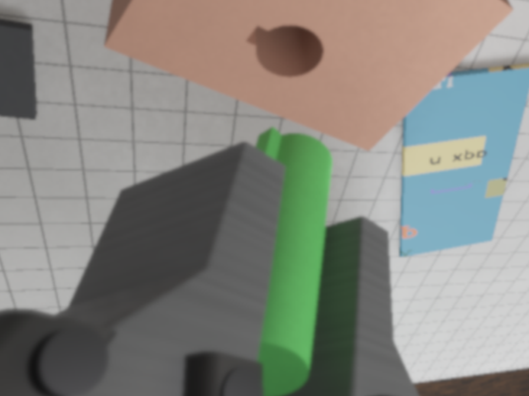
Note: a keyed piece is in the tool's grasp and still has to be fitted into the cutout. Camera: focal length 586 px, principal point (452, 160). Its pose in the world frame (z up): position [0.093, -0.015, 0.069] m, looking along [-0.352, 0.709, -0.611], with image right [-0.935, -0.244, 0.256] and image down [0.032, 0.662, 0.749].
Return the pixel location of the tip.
(297, 160)
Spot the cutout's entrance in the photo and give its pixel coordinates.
(290, 52)
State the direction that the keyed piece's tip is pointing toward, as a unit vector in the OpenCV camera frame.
[-0.09, -0.62, 0.78]
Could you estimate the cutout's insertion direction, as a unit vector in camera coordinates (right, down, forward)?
[-0.26, -0.75, 0.61]
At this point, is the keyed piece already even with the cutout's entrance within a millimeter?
no
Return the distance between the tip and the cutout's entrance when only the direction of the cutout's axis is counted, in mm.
25 mm
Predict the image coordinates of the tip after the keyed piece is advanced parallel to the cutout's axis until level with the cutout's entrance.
(284, 58)
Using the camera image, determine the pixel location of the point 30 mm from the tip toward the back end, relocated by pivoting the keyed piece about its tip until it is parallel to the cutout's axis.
(320, 341)
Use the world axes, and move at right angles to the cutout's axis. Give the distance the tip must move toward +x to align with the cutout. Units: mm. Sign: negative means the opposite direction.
-1
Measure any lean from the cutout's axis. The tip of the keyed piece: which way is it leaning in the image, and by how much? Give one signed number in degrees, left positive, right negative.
-11°
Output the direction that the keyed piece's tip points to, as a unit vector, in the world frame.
[-0.21, 0.16, -0.96]
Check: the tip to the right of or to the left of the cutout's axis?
left
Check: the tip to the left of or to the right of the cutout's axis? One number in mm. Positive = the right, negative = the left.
-1
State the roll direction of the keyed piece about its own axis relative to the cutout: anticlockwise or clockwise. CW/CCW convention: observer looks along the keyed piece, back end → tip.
clockwise
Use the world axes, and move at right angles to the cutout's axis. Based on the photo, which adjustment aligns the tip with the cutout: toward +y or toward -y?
-y
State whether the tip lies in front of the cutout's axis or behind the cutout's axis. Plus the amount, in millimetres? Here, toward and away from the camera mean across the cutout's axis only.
behind, 1 mm
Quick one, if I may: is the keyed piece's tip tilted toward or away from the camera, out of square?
Away
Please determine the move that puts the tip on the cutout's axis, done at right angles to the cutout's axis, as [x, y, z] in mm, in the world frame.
[-0.9, -1.6, 0.0]
